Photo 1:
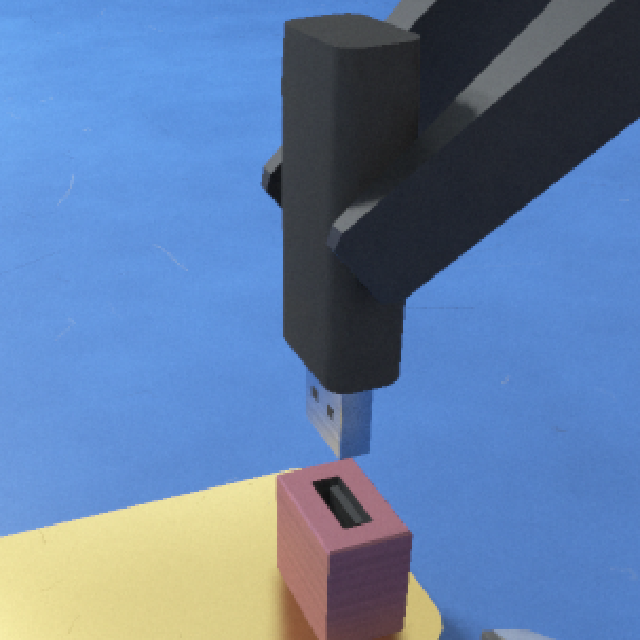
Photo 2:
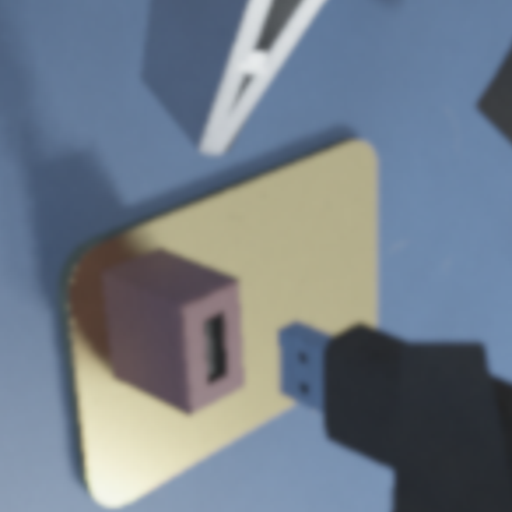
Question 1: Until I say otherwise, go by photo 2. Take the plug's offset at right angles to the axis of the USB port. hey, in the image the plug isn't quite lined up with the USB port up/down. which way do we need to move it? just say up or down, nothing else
down
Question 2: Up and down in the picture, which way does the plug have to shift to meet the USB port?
Down
